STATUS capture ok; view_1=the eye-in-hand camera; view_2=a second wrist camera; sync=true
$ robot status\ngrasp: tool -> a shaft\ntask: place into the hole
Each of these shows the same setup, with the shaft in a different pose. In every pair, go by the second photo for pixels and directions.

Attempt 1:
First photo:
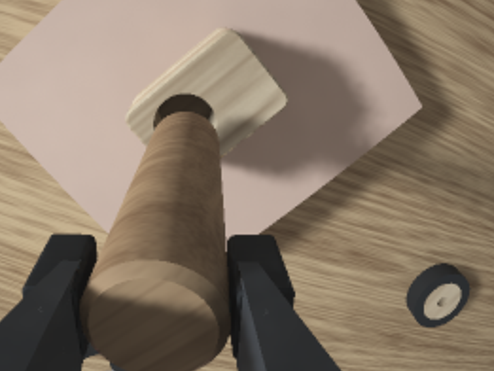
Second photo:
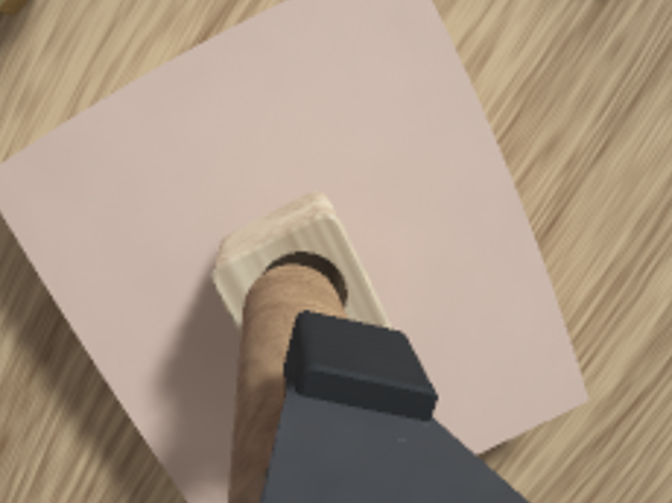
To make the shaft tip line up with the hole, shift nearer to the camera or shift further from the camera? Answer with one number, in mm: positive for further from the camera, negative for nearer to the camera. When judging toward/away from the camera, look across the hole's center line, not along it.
1.0

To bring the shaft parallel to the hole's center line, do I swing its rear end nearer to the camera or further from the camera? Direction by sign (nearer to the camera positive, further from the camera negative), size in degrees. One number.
-3

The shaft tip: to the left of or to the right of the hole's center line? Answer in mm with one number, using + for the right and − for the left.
-3.3

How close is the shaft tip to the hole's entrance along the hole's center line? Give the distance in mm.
Unclear at this size: probably 0 to 19 mm. A closer look would settle it.

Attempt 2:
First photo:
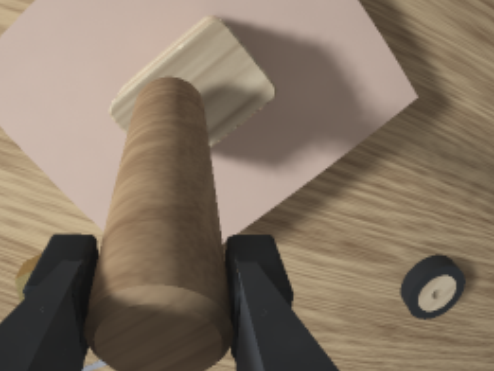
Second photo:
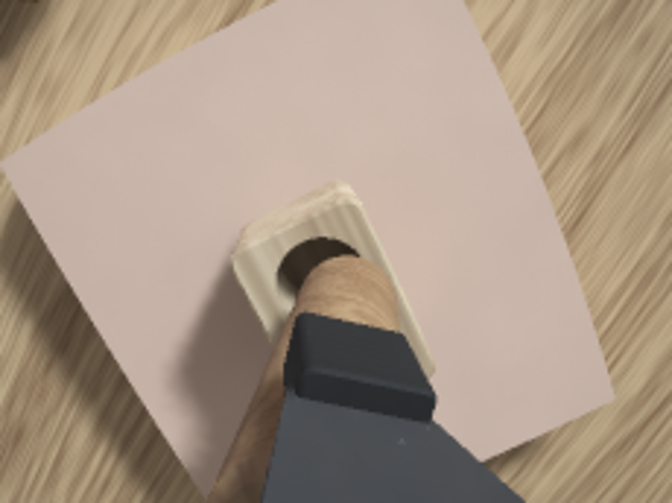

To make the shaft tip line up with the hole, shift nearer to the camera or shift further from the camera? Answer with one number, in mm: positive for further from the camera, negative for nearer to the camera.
-2.9

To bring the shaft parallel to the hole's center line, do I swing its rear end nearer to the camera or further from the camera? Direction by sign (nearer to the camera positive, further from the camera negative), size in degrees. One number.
-2

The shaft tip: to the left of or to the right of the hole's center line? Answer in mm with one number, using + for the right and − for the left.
5.8

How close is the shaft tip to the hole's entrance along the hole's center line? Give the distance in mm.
Unclear at this size: probably 0 to 16 mm. A closer look would settle it.

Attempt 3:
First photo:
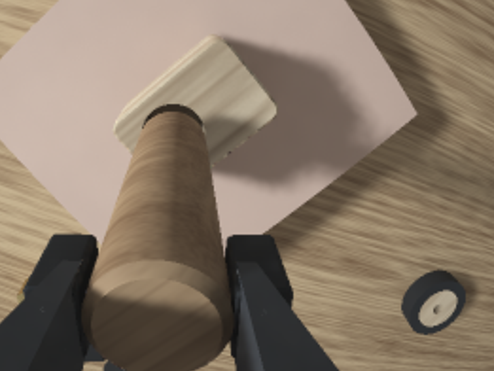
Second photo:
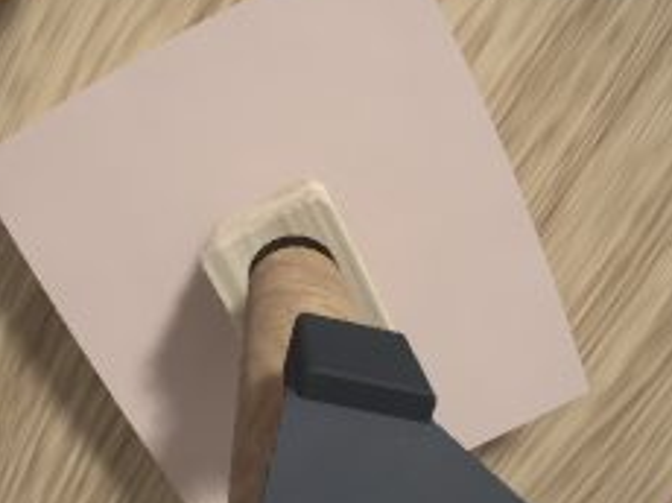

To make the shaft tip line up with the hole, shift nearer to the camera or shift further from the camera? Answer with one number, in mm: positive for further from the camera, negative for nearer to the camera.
0.0

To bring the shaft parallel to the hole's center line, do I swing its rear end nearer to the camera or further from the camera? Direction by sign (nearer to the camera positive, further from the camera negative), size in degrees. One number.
0

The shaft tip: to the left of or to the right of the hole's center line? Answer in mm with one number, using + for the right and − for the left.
0.0

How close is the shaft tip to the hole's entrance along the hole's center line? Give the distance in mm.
Unclear at this size: probably 0 to 16 mm. A closer look would settle it.

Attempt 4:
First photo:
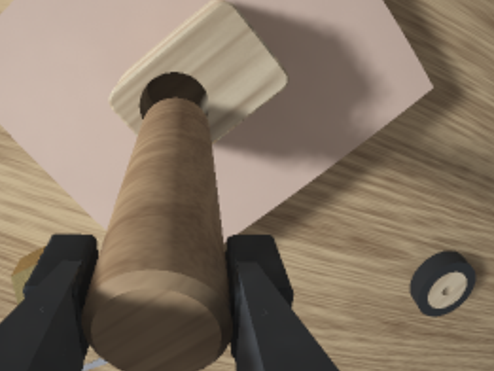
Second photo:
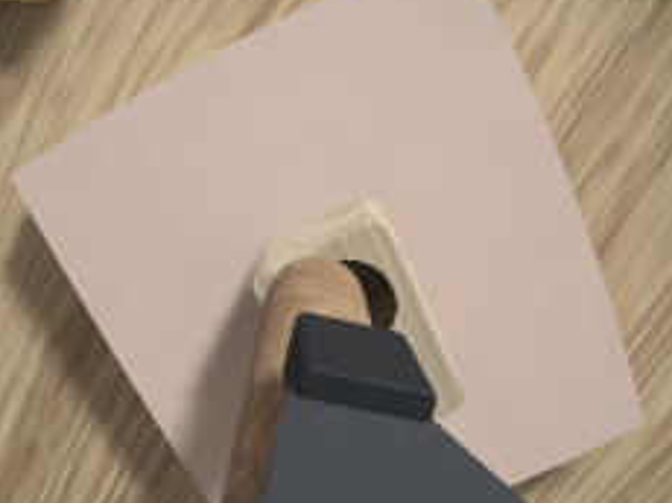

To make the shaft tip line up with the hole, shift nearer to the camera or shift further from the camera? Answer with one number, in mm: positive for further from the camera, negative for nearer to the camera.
2.4

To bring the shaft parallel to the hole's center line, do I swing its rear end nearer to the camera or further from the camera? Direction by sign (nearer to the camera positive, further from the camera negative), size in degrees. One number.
-1

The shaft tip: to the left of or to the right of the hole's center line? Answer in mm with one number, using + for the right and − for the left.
-8.4

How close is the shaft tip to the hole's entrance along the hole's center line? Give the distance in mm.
Unclear at this size: probably 0 to 5 mm. A closer look would settle it.
